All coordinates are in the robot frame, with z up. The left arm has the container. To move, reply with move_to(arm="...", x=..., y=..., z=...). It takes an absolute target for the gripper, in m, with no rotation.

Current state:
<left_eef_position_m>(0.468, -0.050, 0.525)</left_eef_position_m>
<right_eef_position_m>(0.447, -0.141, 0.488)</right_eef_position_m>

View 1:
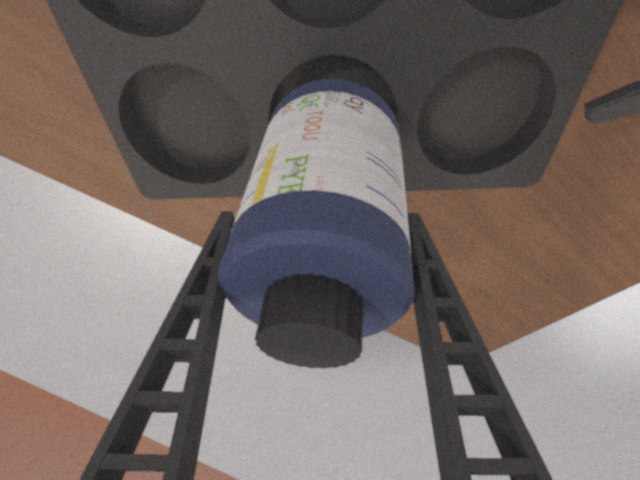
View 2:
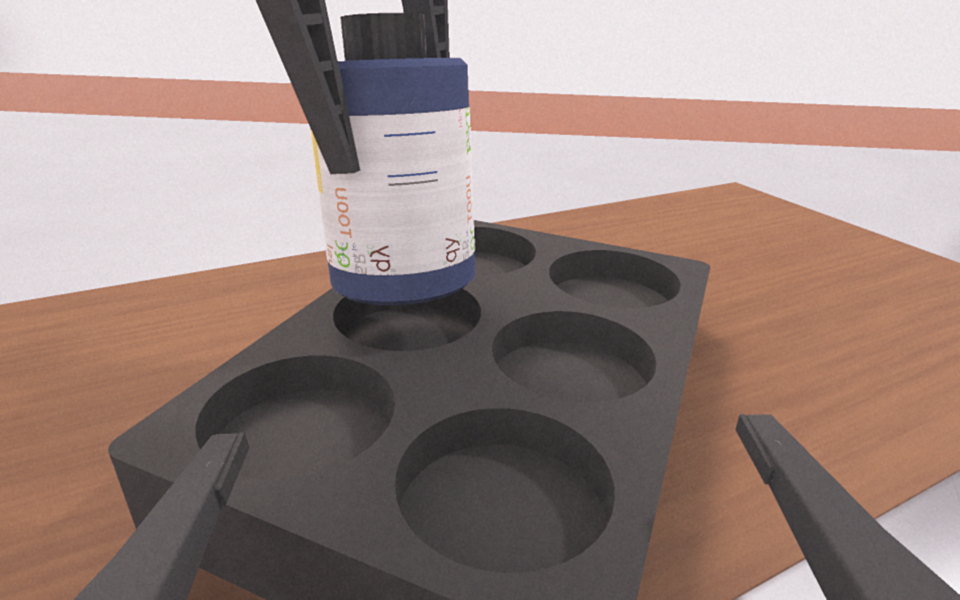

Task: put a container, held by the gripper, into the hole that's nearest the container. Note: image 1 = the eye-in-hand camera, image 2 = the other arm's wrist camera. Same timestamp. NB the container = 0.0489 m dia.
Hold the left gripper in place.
move_to(arm="left", x=0.468, y=-0.050, z=0.525)

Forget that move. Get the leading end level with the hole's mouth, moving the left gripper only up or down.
move_to(arm="left", x=0.468, y=-0.050, z=0.513)
